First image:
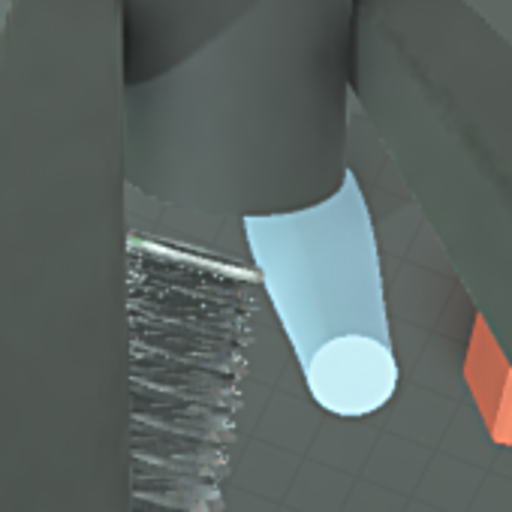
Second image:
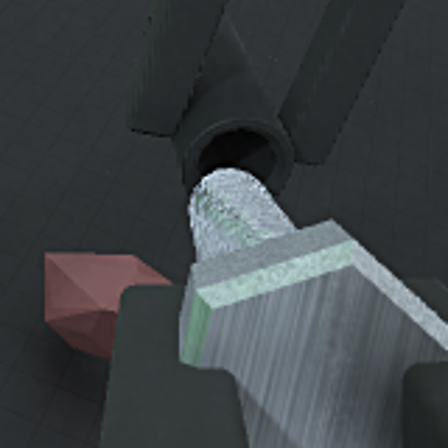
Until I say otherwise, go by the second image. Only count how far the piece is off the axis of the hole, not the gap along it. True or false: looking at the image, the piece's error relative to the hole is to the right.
False
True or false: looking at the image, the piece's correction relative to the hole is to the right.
True
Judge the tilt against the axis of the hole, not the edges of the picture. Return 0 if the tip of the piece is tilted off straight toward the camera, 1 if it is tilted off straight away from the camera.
1
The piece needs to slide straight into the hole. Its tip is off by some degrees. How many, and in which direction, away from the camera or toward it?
26.4 degrees, away from the camera.
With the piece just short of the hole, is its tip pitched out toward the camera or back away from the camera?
Back away from the camera
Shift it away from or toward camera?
Toward
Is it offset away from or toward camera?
Away
